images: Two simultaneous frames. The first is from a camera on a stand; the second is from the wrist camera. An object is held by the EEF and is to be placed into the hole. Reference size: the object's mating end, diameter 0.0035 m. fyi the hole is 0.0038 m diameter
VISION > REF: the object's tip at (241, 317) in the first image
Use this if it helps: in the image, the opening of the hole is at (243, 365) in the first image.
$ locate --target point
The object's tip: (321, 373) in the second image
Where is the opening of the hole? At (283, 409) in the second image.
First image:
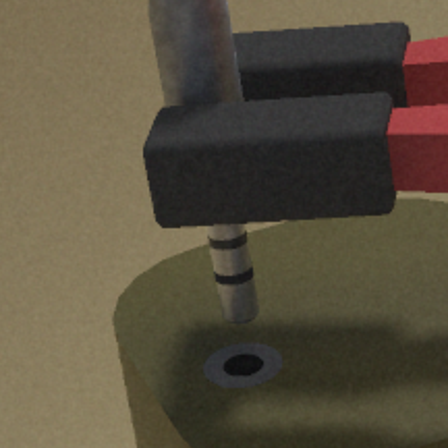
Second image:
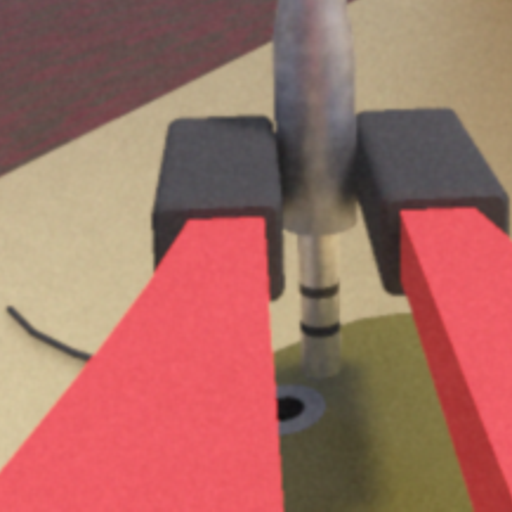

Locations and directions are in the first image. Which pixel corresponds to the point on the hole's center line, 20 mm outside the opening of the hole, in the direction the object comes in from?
(213, 172)
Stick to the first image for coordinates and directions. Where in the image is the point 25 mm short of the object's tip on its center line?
(196, 58)
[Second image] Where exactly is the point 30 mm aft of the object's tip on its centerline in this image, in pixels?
(312, 36)
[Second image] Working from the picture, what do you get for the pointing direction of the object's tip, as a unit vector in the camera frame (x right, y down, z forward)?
[0.03, 0.99, 0.16]
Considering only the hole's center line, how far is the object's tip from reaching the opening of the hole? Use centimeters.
0.28 cm
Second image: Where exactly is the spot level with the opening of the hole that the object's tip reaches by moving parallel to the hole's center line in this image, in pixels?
(324, 402)
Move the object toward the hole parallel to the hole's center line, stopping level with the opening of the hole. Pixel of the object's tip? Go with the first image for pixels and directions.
(245, 343)
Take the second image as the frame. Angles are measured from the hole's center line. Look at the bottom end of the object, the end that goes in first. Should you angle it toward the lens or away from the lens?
away
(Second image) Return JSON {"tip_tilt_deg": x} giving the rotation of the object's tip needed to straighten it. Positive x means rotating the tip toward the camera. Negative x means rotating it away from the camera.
{"tip_tilt_deg": -2}
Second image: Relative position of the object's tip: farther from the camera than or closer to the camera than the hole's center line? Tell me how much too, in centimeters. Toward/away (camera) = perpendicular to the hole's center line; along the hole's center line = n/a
farther, 0.02 cm
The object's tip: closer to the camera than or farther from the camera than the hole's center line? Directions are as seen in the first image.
farther
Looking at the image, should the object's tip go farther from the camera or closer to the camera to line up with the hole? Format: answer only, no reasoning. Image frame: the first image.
closer
